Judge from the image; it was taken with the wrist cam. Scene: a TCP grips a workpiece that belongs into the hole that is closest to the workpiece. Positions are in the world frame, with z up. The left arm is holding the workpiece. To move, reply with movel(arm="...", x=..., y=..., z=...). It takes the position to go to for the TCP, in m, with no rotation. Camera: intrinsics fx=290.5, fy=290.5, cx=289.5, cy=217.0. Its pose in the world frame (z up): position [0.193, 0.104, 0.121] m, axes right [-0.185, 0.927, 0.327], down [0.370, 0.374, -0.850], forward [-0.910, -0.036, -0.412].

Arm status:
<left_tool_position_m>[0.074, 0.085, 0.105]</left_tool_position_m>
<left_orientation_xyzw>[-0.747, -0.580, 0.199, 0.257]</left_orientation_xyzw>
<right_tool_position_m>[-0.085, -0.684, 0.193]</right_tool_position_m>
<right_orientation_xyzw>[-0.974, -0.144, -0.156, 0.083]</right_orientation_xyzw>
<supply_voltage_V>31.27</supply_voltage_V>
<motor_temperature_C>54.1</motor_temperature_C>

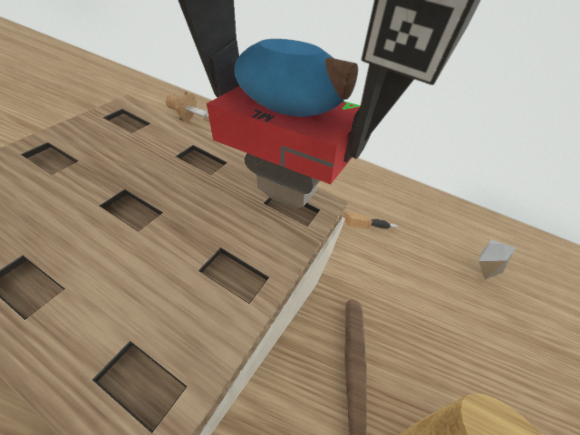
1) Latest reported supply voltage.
31.27 V

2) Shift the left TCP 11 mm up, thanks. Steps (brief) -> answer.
Now at [0.074, 0.085, 0.105]
Move by [0.000, 0.000, 0.011]
x: 0.074 + 0.000 = 0.074
y: 0.085 + 0.000 = 0.085
z: 0.105 + 0.011 = 0.116
=> movel(arm="left", x=0.074, y=0.085, z=0.116)
